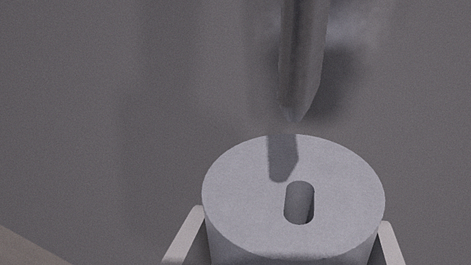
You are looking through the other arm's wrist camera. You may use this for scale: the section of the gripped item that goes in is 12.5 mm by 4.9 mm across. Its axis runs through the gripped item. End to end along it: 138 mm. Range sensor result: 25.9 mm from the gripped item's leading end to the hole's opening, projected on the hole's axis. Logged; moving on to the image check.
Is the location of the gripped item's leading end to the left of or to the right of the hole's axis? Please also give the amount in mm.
2.1 mm left
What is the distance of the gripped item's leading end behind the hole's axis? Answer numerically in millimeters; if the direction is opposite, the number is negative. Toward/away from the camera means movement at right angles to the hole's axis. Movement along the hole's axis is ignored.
-3.7
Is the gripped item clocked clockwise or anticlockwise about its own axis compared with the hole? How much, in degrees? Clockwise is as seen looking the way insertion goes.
16 degrees clockwise
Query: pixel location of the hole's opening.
(299, 201)
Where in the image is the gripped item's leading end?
(297, 111)
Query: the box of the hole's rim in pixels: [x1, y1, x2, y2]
[283, 180, 314, 224]
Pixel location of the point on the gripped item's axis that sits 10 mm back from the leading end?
(302, 57)
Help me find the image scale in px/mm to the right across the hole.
4.2
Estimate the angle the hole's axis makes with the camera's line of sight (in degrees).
45
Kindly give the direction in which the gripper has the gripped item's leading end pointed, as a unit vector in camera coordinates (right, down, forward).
[-0.09, 0.78, 0.62]
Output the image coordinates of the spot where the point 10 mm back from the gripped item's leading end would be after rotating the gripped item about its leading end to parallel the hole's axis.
(301, 57)
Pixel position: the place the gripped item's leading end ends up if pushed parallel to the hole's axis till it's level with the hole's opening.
(289, 211)
